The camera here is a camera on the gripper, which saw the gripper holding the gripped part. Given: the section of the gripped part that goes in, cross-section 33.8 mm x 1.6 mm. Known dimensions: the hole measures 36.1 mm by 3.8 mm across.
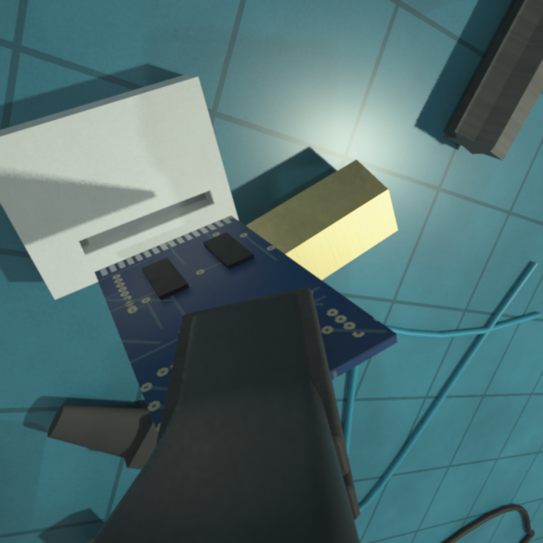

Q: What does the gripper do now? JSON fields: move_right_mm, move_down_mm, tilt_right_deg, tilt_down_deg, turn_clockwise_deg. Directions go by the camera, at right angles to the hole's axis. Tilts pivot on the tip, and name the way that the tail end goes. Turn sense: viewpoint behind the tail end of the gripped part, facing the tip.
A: {"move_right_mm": 0.2, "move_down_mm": -0.5, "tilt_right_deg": 0, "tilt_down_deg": 0, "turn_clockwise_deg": 0}

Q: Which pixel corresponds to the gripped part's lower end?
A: [166, 245]

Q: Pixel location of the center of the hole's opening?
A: [149, 221]

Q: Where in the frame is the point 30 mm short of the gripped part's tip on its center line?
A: [212, 299]

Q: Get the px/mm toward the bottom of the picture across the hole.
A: 3.7

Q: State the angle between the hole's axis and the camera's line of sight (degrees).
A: 21°

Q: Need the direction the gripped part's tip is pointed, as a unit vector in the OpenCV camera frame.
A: [-0.46, -0.37, 0.81]

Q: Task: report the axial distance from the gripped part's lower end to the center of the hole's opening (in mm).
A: 17.2 mm

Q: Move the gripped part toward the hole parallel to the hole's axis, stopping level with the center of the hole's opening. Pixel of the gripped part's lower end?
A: [149, 223]

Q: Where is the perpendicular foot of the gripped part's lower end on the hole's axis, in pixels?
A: [167, 243]

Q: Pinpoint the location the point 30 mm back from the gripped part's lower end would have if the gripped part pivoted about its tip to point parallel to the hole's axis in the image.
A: [211, 299]

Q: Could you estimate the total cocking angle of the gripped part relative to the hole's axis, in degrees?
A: 0°
